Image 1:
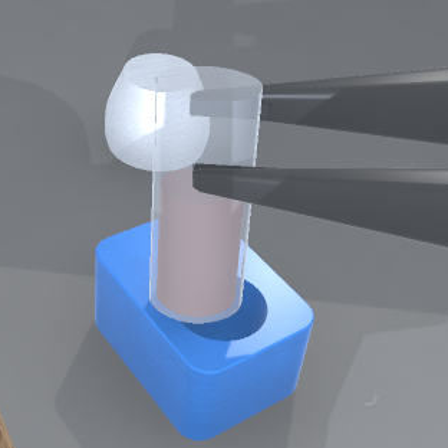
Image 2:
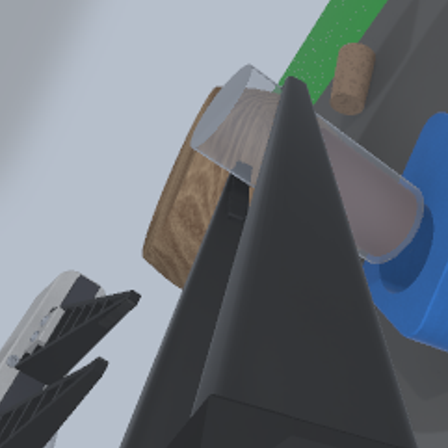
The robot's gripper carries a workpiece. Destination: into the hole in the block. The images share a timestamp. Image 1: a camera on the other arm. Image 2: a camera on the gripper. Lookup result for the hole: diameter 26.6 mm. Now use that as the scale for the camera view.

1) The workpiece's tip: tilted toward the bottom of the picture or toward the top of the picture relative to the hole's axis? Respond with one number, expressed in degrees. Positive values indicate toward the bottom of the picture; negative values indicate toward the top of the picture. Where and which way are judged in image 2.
10
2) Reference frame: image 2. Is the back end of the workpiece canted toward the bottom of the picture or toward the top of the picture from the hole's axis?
up
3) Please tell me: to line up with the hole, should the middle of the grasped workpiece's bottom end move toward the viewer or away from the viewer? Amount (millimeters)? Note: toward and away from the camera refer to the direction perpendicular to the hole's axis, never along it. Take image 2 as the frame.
toward, 6.0 mm
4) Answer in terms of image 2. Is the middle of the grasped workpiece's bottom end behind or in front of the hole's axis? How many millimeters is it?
behind, 6.0 mm
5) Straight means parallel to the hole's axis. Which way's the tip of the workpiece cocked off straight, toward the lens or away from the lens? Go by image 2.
Away
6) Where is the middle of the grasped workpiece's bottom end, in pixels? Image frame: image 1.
[195, 299]
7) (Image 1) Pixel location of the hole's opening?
[221, 305]
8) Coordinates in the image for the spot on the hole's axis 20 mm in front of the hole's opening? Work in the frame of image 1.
[229, 253]
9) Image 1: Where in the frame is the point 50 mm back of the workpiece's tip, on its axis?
[206, 129]
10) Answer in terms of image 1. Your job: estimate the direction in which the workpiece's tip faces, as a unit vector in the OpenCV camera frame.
[-0.07, 0.86, 0.51]
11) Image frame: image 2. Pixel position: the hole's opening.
[405, 246]
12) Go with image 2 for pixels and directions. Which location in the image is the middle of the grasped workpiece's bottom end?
[393, 224]
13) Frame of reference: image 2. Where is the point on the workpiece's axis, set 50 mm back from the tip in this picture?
[258, 131]
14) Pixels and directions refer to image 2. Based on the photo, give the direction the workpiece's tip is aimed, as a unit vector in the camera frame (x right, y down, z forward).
[0.75, 0.56, 0.36]
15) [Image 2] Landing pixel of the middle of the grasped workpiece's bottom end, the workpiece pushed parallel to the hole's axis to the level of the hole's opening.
[400, 228]
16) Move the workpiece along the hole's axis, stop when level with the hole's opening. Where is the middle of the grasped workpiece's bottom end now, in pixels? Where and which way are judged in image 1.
[194, 305]
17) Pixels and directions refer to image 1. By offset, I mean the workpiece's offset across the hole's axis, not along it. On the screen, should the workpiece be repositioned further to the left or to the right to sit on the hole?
It should be repositioned further to the right.
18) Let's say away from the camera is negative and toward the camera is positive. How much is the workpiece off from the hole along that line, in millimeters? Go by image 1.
+1.5 mm
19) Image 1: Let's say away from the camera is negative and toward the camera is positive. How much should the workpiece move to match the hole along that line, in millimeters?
-1.5 mm
